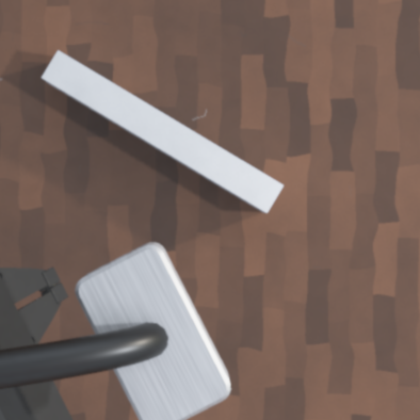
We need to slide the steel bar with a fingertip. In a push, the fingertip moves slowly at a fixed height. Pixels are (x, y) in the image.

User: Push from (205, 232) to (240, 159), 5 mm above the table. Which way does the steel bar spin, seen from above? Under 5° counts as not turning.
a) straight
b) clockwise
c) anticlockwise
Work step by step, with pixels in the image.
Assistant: In the image, it goes mostly up.
The center of mass is at (163, 133).
The push's line passes right of the center of mass.
Pushing up, right of the center of mass, turns it counterclockwise.
Answer: c
